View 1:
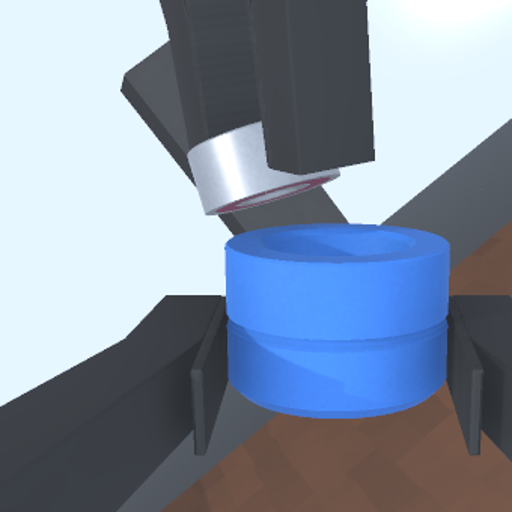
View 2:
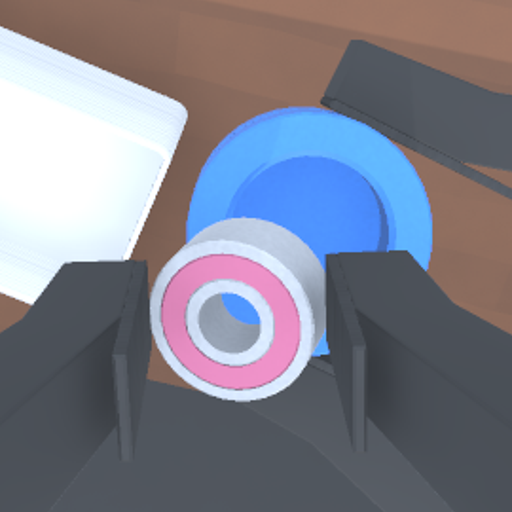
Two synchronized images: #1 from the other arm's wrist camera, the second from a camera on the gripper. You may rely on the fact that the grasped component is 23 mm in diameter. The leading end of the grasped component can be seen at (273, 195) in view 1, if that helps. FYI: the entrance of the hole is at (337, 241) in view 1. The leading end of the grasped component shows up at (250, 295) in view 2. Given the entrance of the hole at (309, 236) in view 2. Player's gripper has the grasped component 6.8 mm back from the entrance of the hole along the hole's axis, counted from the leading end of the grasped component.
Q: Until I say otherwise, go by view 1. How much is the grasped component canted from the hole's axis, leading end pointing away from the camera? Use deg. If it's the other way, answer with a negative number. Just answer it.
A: -12
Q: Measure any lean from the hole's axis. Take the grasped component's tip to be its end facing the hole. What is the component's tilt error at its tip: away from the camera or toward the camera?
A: The tip is off by 12° toward the camera.
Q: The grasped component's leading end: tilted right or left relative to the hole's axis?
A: Right
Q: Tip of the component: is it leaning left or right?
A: Right.
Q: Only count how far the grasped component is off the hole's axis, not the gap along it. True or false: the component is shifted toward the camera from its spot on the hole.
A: False
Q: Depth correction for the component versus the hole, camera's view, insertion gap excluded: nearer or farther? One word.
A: nearer
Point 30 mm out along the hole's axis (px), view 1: (337, 47)
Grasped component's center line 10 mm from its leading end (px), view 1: (255, 136)
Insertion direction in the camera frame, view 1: [0.00, 0.97, 0.23]
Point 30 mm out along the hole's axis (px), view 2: (327, 273)
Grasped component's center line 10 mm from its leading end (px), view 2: (229, 322)
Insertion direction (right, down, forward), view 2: [-0.01, -0.17, 0.99]
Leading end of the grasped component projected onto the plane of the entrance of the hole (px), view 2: (250, 286)
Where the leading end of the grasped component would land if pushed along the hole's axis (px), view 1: (273, 236)
